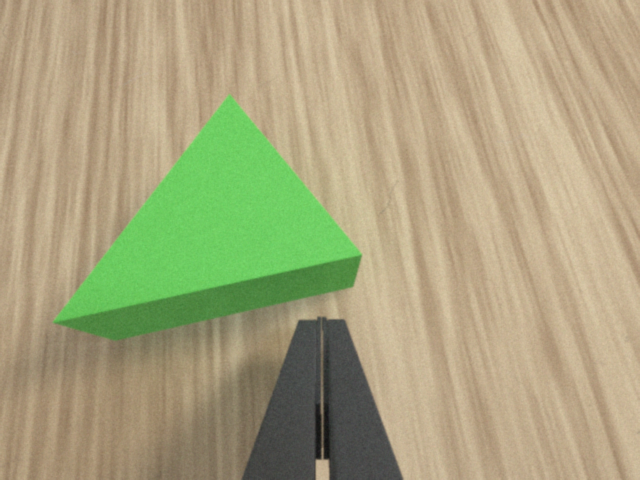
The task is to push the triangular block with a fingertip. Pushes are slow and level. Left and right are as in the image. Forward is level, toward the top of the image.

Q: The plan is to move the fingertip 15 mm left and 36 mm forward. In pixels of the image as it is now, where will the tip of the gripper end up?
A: [274, 221]

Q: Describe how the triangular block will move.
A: It slides, and turns counterclockwise by about 30° (seen from above).
